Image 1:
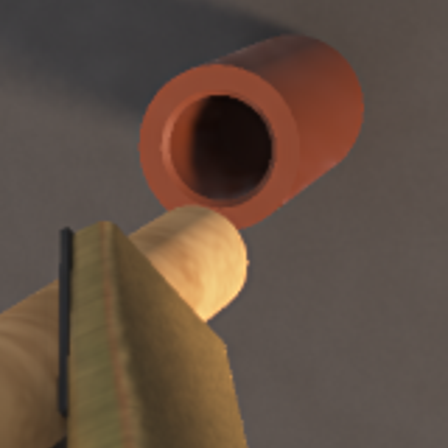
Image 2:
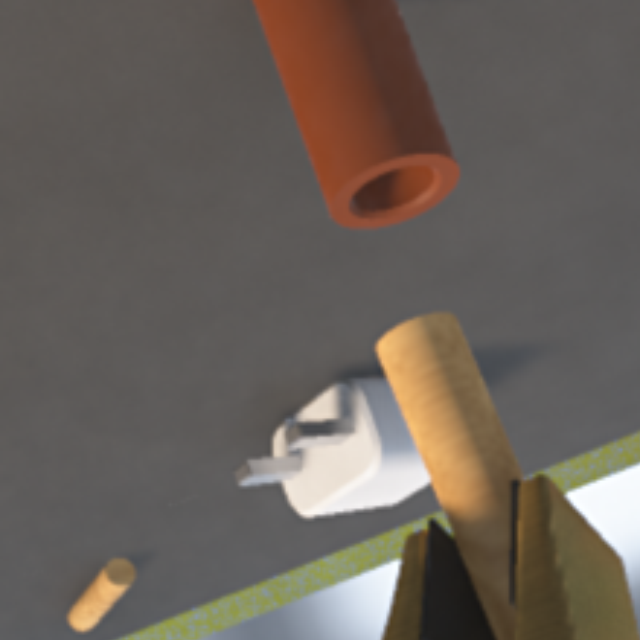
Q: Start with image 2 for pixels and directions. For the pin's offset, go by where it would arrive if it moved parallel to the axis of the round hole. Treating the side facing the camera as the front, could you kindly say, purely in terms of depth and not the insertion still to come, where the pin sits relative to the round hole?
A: In front of it

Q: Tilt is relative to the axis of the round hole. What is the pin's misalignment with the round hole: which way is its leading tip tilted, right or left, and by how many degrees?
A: Left, 3 degrees

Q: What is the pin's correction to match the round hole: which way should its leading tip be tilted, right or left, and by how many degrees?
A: Right, 3 degrees

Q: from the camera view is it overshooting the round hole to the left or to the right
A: to the left

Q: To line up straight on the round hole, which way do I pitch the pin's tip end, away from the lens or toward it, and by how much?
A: Toward the lens, 2°
